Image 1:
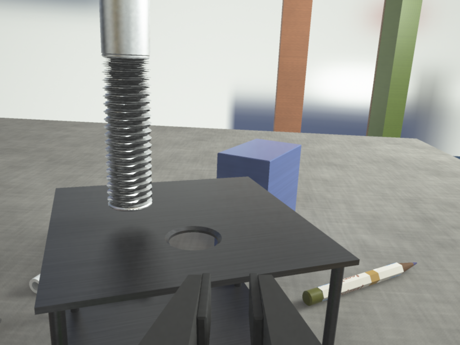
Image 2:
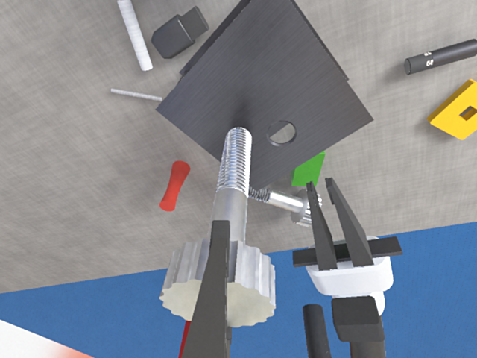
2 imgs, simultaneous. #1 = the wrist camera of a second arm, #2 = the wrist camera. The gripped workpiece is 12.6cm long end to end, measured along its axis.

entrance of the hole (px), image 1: [193, 237]
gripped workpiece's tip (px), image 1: [130, 204]
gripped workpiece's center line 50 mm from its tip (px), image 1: [127, 91]
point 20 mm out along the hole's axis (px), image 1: [194, 192]
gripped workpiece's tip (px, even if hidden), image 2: [238, 137]
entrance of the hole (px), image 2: [281, 133]
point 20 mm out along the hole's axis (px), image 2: [282, 148]
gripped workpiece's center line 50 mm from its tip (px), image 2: [233, 182]
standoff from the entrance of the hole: 8 mm
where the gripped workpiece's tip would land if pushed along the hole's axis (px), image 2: [239, 131]
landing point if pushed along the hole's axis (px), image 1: [130, 221]

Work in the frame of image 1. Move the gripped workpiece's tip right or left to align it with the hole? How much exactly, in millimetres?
right, 27 mm

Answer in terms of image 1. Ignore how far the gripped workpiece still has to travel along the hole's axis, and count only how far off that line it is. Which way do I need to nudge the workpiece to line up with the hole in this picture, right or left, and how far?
Right, 27 mm

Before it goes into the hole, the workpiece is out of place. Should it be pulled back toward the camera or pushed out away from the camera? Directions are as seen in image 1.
Pulled back

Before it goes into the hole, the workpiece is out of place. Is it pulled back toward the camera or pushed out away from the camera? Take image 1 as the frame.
Pushed out

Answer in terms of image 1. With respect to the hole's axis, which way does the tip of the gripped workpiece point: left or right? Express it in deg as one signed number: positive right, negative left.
0

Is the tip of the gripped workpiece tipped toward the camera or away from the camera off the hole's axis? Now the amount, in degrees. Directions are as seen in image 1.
0 degrees

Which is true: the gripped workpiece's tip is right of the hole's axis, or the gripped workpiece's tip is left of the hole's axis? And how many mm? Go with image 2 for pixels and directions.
left, 33 mm

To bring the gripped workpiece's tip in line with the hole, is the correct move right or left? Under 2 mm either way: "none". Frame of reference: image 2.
right
